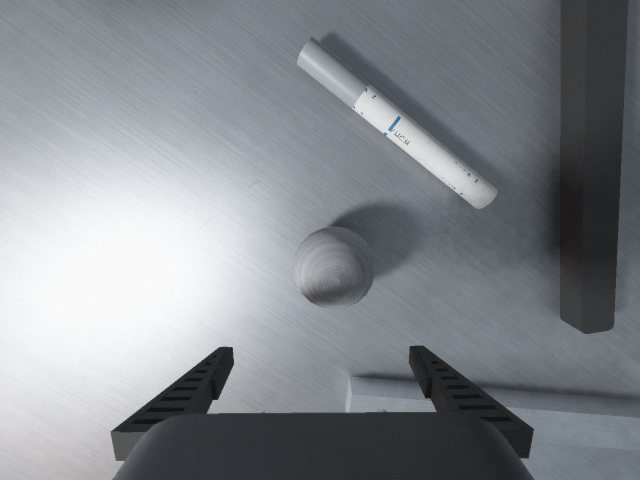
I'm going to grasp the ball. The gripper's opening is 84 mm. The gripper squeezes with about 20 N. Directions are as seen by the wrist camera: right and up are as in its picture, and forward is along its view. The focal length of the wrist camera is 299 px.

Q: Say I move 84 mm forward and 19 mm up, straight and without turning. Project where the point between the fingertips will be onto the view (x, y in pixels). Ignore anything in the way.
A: [320, 287]

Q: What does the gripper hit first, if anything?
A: The table

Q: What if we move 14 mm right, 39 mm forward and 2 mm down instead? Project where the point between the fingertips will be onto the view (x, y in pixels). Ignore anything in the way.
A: [343, 333]

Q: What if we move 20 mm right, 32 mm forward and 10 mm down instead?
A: [354, 349]

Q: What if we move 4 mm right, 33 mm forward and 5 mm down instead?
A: [327, 340]

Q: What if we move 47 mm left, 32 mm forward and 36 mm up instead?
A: [241, 271]
